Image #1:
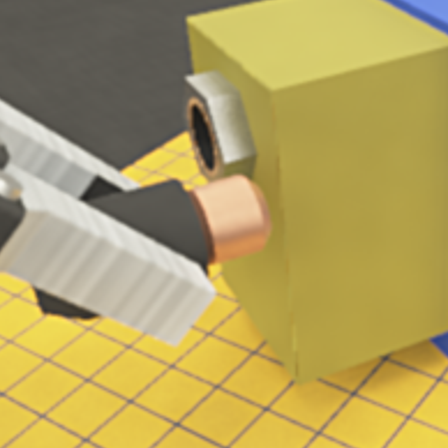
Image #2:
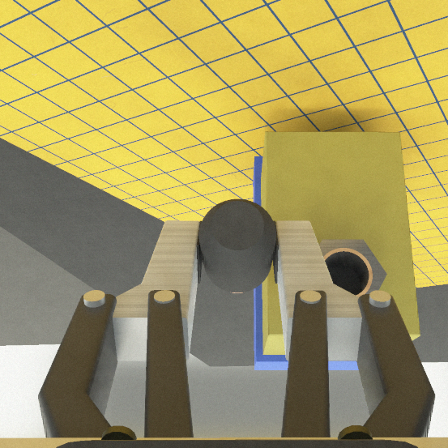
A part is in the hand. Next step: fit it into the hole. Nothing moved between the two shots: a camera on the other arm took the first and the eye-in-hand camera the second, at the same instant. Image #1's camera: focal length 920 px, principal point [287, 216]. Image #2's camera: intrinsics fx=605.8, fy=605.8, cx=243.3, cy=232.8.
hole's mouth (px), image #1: [202, 137]
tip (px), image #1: [259, 210]
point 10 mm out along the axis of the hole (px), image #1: [158, 149]
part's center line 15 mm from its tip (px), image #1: [184, 232]
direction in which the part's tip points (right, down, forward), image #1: [0.91, -0.27, 0.32]
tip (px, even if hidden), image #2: [237, 272]
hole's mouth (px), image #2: [345, 274]
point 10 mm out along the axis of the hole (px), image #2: [350, 265]
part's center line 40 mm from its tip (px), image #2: [237, 229]
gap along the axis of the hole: 1.1 mm
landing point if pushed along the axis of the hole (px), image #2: [237, 273]
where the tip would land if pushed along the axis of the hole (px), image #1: [265, 208]
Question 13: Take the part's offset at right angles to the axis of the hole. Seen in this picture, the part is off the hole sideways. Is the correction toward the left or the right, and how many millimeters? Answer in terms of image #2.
Toward the right, 32.5 mm
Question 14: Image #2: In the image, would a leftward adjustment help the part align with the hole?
No
